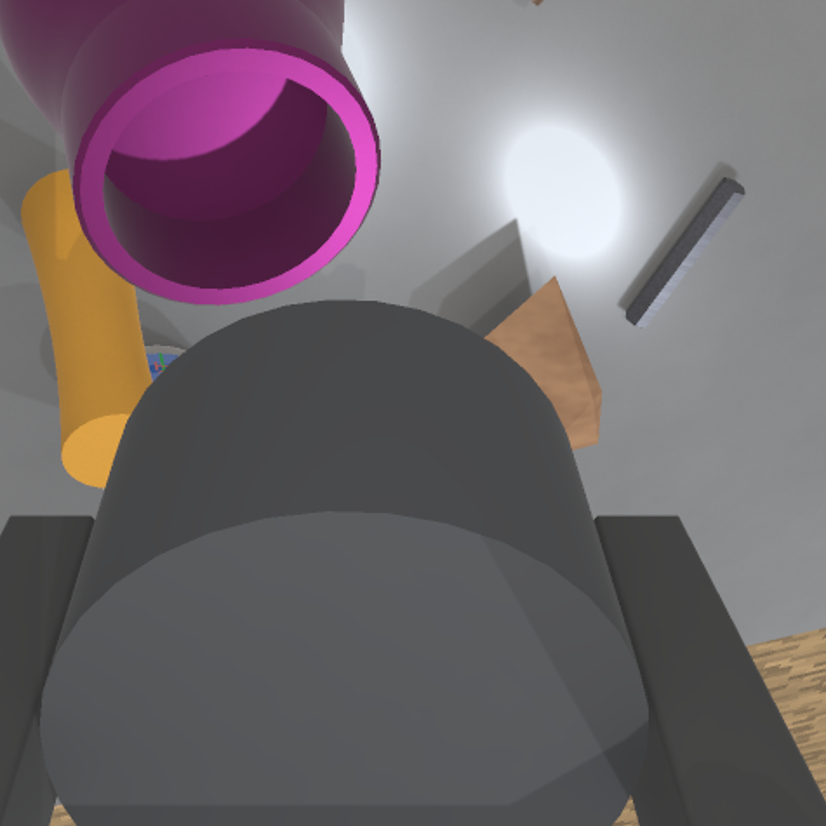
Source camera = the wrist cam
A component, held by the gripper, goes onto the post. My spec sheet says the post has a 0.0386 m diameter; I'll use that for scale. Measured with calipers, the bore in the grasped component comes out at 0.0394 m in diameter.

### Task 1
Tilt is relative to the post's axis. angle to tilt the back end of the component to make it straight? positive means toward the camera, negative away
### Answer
-18°
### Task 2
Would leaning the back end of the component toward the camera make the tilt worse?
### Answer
Yes
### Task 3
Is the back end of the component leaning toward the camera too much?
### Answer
Yes
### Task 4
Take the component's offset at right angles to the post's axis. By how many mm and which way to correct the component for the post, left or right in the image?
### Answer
0.7 mm left
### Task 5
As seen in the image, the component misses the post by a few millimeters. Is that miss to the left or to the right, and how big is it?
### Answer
To the right, 0.7 mm
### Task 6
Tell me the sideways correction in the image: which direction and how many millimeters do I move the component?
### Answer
Left, 0.7 mm
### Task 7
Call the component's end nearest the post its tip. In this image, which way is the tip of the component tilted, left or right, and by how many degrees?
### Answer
Right, 11 degrees
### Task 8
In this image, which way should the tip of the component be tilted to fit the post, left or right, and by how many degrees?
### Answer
Left, 11 degrees
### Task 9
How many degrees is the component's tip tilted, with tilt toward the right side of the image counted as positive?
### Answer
11°
